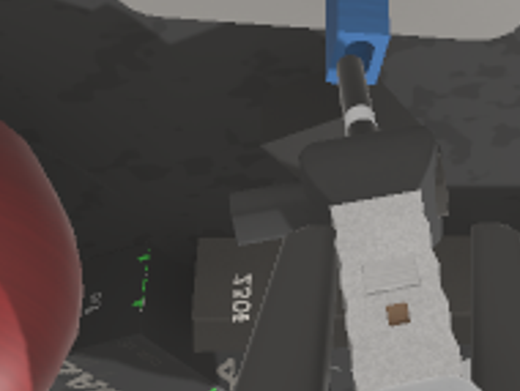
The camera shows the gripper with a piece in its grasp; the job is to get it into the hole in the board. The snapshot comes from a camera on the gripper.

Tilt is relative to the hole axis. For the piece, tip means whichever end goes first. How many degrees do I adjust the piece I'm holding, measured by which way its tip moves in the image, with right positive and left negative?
5°

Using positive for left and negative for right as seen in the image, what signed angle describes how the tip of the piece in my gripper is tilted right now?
5°

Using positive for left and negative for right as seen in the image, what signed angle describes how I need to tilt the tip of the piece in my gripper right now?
-5°

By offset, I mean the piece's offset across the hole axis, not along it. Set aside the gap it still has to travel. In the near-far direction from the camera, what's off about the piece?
It's too far from the camera.

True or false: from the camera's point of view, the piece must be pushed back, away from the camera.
False

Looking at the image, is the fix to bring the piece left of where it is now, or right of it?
The fix is to bring it right.

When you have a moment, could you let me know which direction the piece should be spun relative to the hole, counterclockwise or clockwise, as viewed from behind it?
Clockwise

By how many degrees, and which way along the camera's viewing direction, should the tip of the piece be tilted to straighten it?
17° toward the camera
